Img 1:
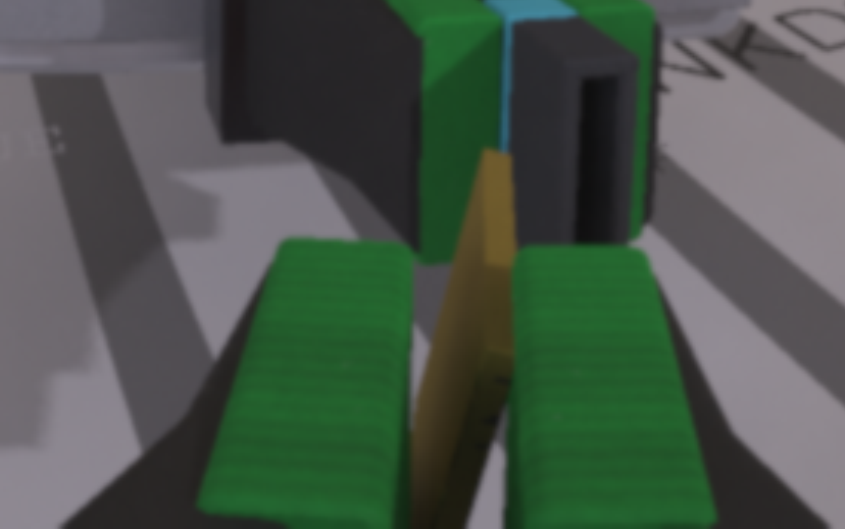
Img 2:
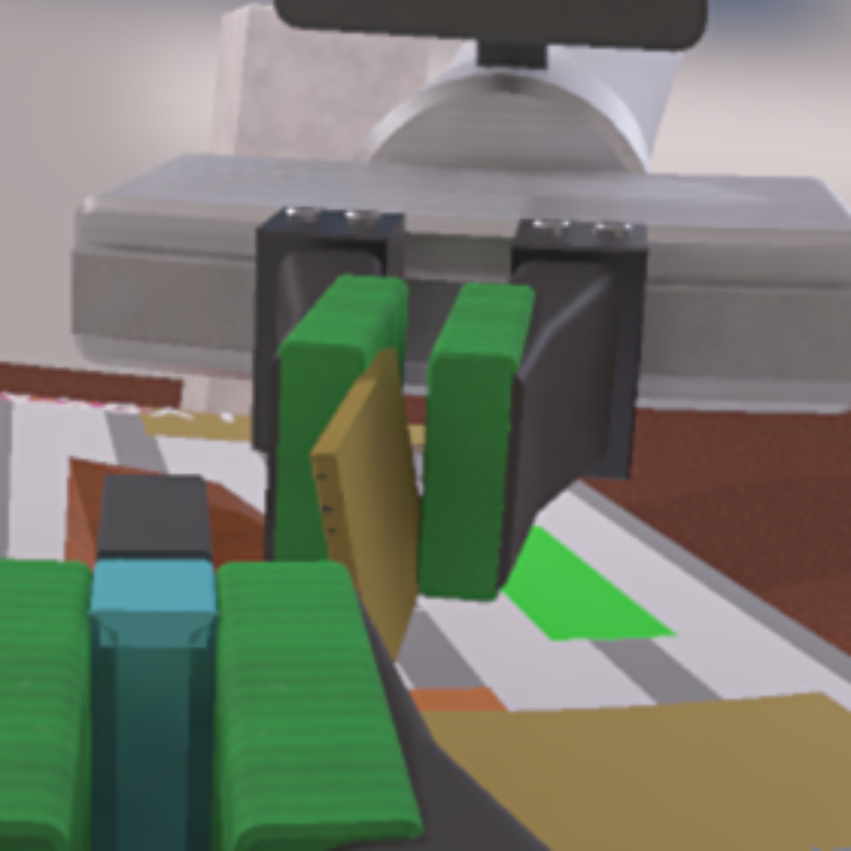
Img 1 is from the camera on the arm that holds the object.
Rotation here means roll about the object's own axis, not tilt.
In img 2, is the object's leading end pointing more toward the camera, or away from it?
Toward
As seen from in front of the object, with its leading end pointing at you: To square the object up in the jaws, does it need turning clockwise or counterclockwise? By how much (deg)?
Clockwise, 12°
